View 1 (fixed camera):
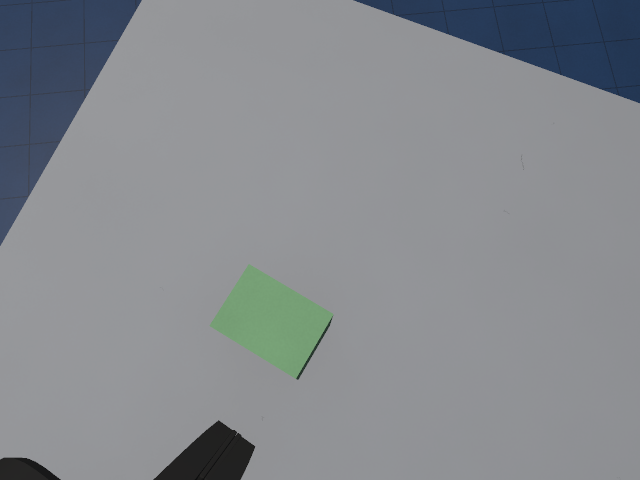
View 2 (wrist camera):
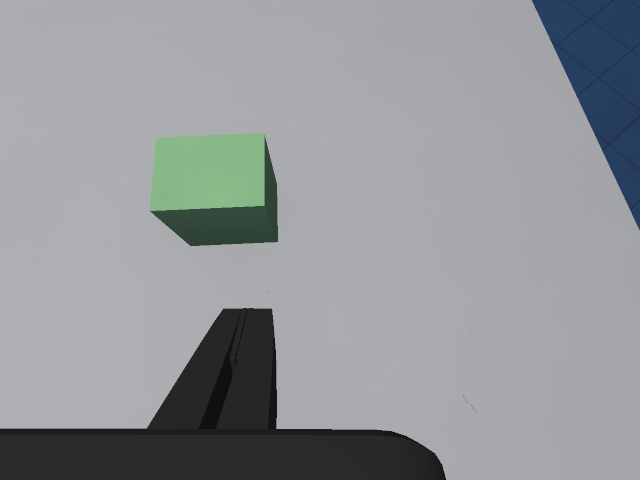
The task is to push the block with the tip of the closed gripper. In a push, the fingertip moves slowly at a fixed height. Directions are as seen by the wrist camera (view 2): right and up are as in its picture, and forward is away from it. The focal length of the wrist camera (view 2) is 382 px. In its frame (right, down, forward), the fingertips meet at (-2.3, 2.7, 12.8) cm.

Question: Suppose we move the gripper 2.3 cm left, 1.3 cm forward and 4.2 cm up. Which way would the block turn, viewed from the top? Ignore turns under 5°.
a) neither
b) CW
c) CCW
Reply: b

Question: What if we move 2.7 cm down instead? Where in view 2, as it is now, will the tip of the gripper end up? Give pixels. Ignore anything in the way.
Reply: (249, 402)

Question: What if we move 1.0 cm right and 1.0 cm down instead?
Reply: (279, 352)

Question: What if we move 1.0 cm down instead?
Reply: (249, 351)

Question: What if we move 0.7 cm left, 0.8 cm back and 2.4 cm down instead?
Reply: (222, 401)

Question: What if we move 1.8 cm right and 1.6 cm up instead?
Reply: (303, 272)
